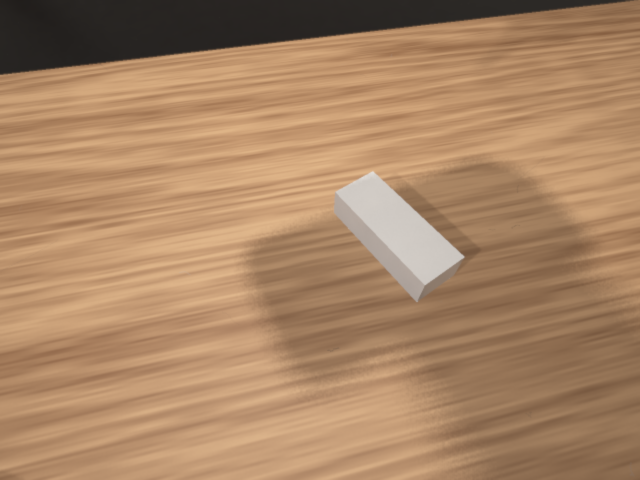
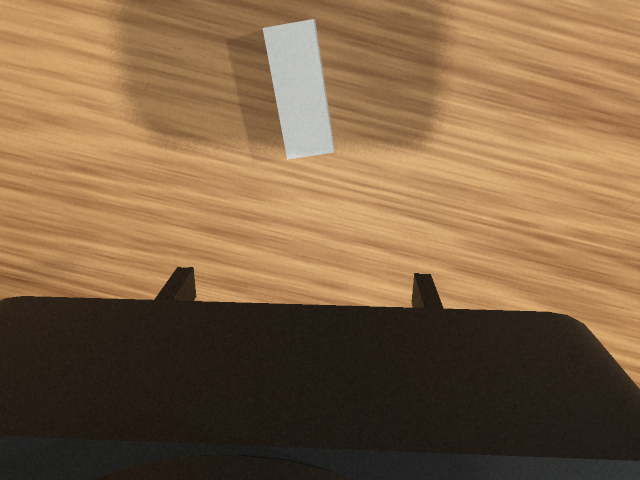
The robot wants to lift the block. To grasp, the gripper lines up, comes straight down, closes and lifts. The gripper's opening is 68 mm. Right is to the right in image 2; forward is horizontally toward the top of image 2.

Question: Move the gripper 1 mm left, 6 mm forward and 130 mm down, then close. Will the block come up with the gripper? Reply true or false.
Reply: false
